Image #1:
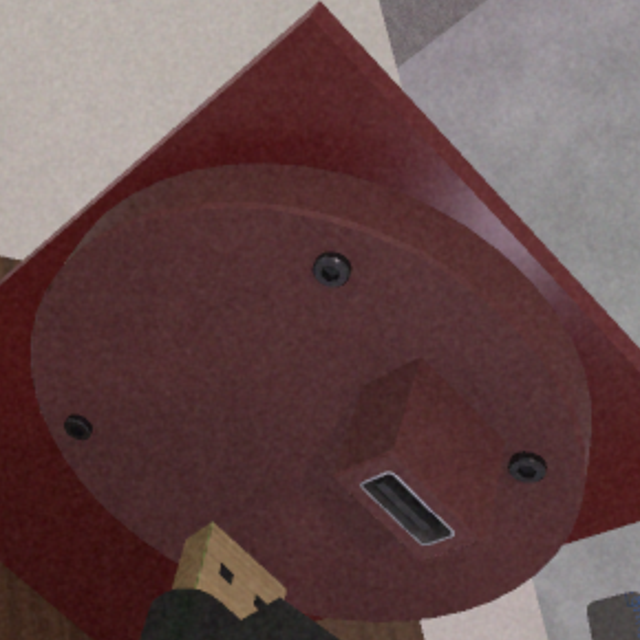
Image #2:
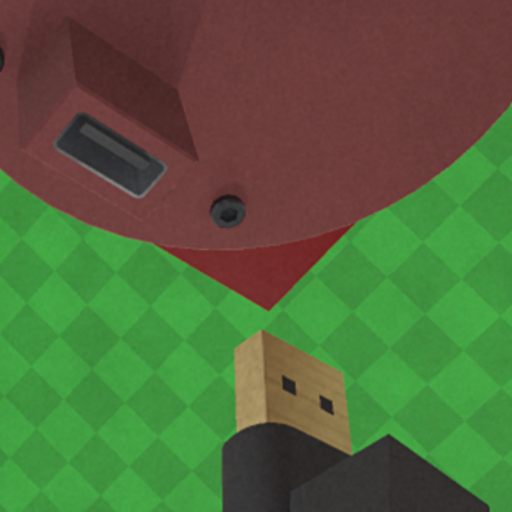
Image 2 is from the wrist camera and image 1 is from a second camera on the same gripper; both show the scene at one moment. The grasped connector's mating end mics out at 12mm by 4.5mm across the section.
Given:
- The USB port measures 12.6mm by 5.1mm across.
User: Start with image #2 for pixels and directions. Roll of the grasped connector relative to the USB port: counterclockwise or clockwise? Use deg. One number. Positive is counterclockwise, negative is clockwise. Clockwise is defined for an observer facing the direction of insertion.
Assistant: 1
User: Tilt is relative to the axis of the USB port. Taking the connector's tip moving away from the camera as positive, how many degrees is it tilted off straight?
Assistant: -10°
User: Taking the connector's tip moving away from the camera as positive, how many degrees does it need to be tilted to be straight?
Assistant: 10°
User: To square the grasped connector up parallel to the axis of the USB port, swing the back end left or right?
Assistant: right
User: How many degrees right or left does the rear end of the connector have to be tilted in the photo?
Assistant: 11° right.
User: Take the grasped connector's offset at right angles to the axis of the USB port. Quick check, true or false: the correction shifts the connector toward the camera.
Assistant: True
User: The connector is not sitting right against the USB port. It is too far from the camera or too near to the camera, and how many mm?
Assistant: Too far from the camera, by 14.9 mm.
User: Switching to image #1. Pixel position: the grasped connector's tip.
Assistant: (236, 563)
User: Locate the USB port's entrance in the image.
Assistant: (407, 509)
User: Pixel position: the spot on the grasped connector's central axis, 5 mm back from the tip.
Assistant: (229, 594)
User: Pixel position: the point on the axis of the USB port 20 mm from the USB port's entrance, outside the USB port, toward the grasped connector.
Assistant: (373, 632)
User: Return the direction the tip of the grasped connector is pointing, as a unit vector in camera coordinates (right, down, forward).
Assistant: [0.23, -0.48, 0.85]
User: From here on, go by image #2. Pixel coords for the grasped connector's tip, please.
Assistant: (289, 360)
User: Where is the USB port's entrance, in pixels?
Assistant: (111, 156)
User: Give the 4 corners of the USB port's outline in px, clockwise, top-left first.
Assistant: (81, 113), (166, 167), (139, 196), (54, 145)
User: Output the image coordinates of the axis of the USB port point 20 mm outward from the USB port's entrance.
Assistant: (128, 255)
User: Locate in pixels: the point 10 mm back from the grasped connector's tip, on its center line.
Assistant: (295, 441)
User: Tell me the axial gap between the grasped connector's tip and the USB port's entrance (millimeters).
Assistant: 25.2 mm
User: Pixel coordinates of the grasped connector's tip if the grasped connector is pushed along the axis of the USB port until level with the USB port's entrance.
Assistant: (244, 227)
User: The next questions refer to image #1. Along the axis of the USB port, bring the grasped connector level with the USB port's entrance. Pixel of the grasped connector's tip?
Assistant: (297, 413)
